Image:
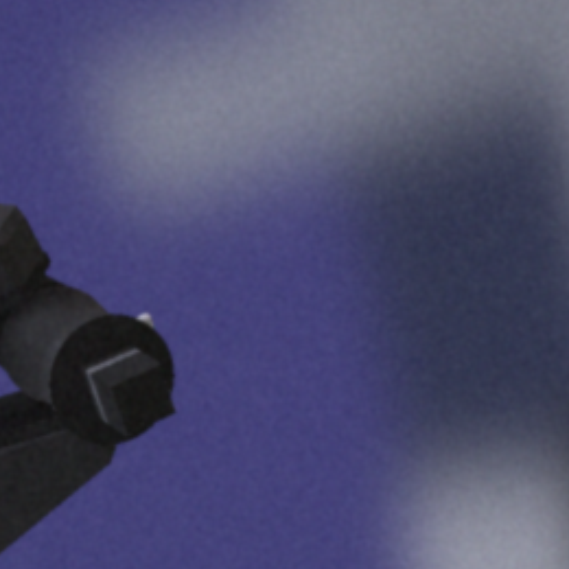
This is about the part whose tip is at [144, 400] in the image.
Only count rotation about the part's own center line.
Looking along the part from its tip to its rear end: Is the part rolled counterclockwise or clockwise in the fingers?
clockwise
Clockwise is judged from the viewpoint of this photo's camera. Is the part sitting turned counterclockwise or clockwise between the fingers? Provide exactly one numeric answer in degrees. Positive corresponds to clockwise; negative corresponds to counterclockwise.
8
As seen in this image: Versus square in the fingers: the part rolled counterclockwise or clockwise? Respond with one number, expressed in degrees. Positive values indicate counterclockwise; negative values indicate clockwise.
-8
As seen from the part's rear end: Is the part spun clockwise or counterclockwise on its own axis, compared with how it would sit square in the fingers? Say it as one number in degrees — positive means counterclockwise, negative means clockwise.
8
